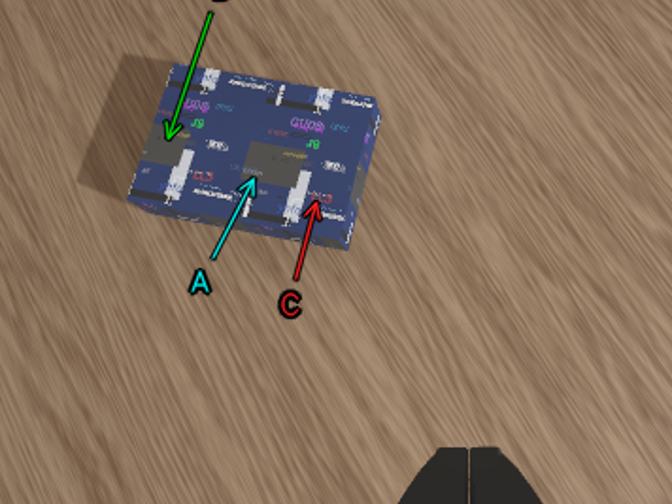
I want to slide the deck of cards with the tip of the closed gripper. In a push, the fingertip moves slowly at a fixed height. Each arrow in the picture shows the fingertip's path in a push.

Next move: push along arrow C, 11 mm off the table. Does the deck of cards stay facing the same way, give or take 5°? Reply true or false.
false
